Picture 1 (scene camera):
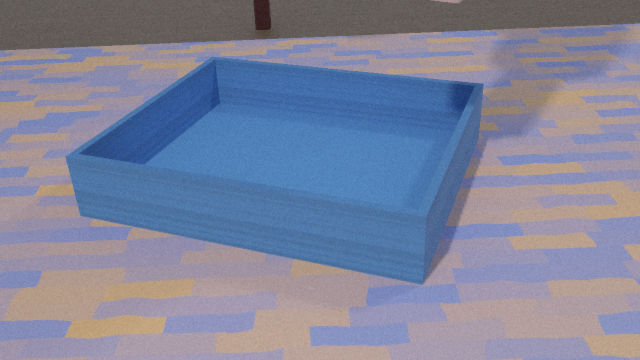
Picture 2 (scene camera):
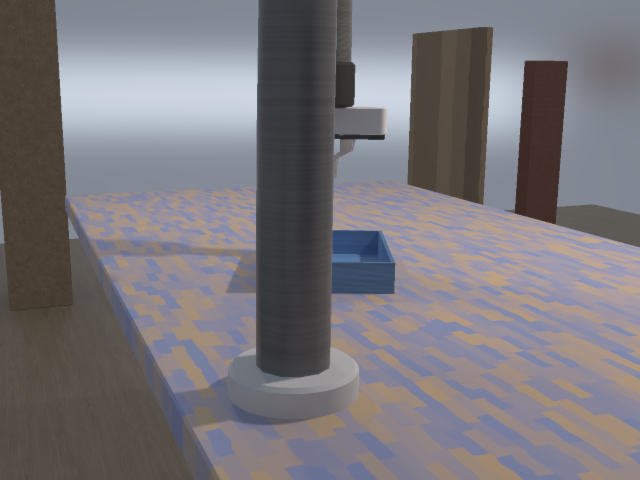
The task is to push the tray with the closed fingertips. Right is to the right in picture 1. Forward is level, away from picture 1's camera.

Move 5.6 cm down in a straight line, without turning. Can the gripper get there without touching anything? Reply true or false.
true
